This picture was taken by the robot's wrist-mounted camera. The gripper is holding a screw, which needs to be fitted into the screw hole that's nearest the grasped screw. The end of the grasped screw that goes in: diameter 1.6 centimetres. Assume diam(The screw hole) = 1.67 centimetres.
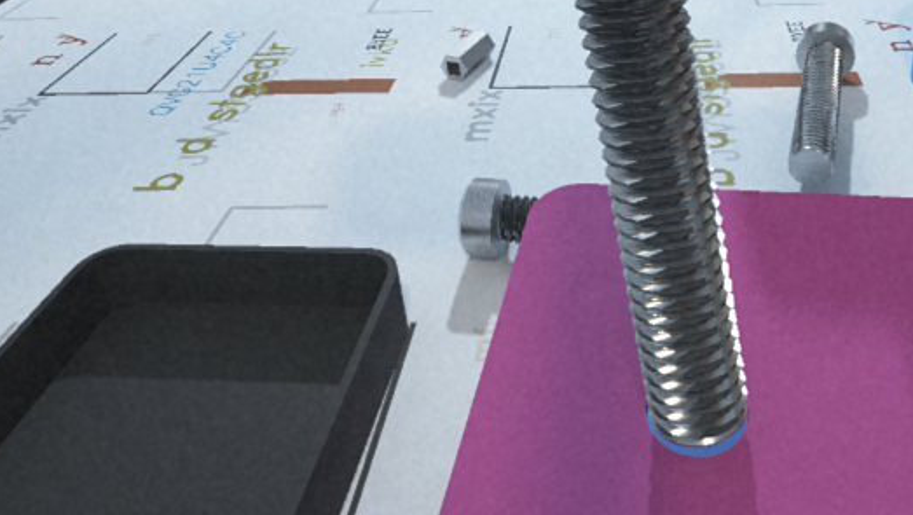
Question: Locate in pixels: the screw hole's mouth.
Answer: [696, 410]
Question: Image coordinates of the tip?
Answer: [699, 414]
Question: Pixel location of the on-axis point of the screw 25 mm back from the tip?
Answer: [677, 278]
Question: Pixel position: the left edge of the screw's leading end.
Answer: [655, 417]
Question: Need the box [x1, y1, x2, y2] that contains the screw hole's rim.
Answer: [645, 368, 747, 456]
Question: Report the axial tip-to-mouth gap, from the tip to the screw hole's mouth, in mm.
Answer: 2.0
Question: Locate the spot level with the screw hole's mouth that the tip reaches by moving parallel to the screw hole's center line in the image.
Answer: [699, 422]
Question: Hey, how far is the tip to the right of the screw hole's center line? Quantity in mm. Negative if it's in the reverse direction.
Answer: +0.5
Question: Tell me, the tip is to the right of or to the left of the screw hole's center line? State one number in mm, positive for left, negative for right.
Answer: -0.5
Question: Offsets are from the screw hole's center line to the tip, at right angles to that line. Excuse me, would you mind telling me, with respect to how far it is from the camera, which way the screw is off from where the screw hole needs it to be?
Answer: Too near the camera
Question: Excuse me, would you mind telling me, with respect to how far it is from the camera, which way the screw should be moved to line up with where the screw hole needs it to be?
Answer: Farther from the camera
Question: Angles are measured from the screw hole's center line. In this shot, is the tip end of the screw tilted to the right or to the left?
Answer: It's tilted to the right.
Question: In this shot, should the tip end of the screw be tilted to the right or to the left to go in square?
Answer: It should be tilted to the left.
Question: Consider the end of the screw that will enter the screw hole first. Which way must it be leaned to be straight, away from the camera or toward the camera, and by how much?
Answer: Away from the camera, 12.6°
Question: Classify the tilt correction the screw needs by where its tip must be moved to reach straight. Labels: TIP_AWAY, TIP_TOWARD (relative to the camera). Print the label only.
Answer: TIP_AWAY
